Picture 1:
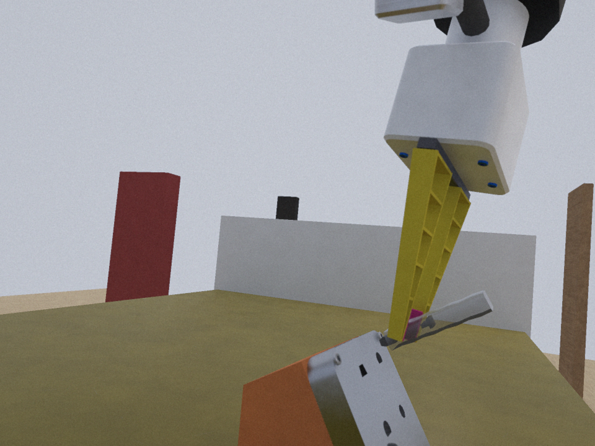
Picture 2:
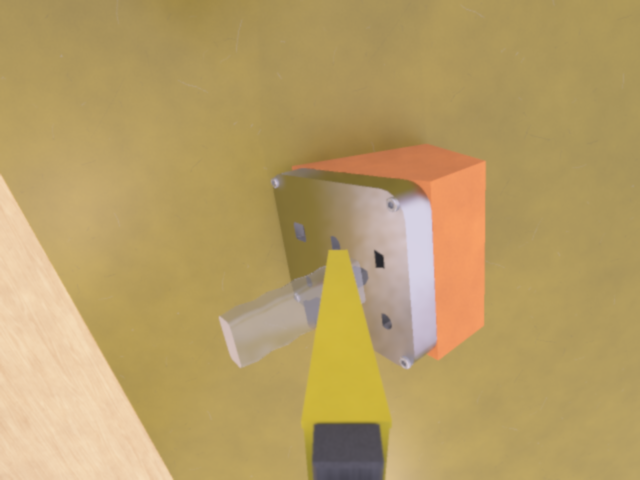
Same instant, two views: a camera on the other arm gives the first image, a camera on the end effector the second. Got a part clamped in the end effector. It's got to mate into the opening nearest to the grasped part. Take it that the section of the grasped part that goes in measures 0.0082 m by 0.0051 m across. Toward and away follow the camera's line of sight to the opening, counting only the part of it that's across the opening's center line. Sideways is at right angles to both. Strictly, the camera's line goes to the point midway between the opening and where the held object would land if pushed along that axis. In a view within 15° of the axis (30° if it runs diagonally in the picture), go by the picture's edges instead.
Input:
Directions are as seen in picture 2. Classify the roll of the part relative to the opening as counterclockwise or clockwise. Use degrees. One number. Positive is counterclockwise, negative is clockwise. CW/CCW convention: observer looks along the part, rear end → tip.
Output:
3

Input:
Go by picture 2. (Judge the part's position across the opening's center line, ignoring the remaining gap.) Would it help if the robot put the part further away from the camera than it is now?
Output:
Yes

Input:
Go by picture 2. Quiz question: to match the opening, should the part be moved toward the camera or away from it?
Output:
Away from it

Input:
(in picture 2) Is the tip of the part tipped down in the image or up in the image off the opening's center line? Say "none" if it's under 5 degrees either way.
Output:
none

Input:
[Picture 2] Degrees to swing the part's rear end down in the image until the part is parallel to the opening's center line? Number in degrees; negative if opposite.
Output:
0

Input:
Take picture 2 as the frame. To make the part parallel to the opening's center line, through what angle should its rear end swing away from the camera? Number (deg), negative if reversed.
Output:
0

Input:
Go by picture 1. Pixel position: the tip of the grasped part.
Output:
(381, 342)

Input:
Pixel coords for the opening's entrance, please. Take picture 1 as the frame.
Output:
(362, 370)

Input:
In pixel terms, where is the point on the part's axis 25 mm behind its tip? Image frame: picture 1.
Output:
(423, 325)

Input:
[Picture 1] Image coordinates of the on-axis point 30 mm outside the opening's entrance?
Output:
(411, 352)

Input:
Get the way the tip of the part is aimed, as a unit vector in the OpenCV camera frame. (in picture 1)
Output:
[-0.81, 0.45, 0.37]

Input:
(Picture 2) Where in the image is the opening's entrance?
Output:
(379, 260)

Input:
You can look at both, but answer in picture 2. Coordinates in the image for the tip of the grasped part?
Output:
(365, 273)

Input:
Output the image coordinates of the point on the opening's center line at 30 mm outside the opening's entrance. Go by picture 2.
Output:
(327, 285)

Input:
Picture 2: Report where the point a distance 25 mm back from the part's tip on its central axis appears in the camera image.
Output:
(316, 298)

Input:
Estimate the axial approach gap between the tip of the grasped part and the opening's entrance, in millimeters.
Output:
17.8

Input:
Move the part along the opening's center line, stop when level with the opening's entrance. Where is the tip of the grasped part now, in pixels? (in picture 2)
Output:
(395, 258)

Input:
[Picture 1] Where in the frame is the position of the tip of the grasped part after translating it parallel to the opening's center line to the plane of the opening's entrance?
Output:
(353, 353)

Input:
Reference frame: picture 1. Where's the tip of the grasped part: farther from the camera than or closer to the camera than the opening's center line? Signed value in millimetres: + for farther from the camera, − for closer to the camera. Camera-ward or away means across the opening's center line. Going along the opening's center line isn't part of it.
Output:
-4.3

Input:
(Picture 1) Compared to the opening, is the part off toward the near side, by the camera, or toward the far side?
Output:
Toward the near side, 4.3 mm.
